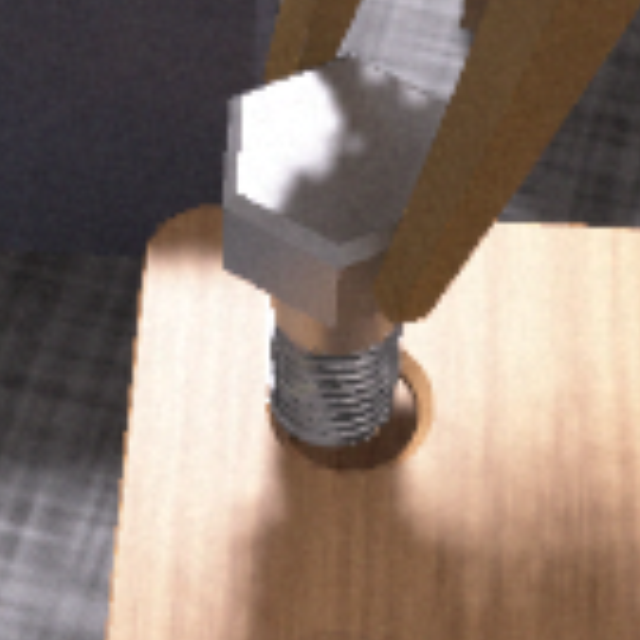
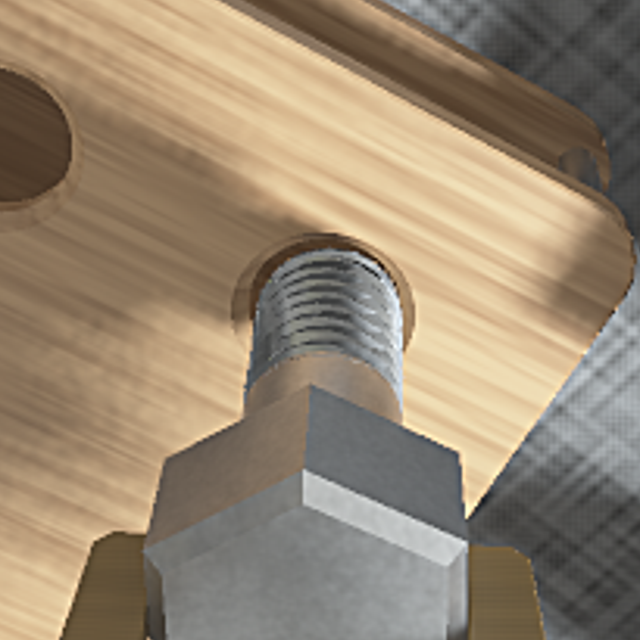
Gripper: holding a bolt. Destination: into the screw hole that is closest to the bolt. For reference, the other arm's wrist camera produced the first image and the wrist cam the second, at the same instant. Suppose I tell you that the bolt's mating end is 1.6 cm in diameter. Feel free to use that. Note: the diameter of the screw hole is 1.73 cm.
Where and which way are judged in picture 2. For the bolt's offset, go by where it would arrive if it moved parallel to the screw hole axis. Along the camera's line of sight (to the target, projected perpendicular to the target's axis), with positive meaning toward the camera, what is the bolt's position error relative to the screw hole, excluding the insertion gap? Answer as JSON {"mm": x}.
{"mm": 2}

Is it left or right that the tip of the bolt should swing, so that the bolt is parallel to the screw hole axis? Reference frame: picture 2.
Right

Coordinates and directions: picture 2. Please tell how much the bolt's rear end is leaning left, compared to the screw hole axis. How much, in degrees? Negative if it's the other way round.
-2
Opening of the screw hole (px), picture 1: [350, 403]
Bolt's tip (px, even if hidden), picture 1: [331, 395]
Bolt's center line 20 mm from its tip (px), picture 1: [336, 302]
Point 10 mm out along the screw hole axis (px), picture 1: [353, 361]
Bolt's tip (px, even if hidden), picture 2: [330, 307]
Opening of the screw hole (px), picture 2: [323, 314]
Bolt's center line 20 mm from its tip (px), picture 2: [322, 416]
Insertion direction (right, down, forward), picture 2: [-0.01, -0.34, 0.94]
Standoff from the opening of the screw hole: 2 mm
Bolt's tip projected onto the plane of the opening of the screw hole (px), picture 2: [331, 297]
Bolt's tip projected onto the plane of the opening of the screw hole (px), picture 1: [331, 404]

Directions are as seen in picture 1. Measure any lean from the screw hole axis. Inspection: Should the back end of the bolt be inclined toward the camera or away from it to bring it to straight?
The back end should be inclined 2° toward the camera.
